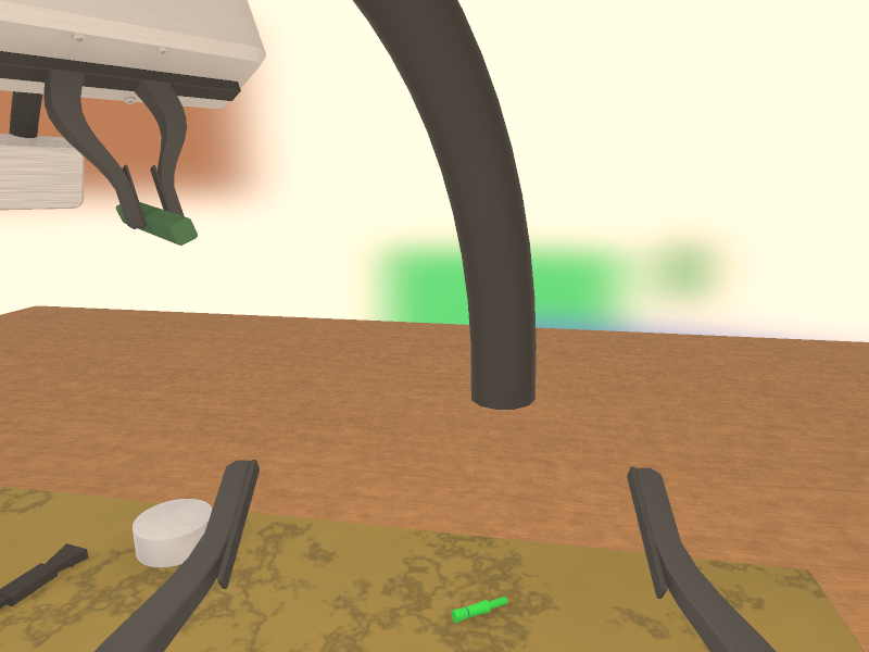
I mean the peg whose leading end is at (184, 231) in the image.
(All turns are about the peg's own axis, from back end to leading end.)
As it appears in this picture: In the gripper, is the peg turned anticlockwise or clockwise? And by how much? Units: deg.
22° anticlockwise
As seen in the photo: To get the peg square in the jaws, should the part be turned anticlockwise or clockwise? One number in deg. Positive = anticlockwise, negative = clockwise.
-22
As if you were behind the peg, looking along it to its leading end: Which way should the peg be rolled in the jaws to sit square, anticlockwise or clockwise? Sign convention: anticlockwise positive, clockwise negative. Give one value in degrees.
22
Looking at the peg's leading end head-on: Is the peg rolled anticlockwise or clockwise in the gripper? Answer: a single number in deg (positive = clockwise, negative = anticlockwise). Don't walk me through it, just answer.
-22
